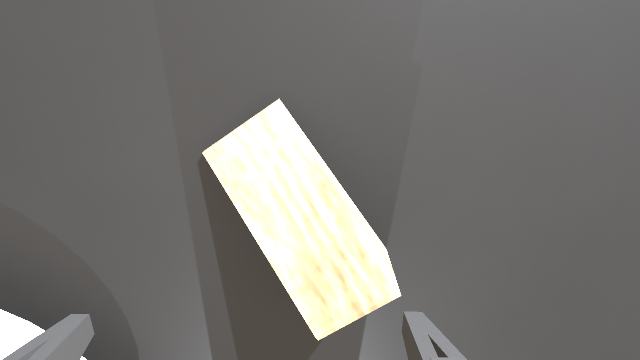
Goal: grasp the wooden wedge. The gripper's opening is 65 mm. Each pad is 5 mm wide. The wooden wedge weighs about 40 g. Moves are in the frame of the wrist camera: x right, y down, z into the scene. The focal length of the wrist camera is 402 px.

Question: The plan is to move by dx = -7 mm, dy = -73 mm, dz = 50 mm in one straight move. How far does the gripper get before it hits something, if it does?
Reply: All the way

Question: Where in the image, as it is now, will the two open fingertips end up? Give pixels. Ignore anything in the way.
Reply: (156, 50) and (351, 50)
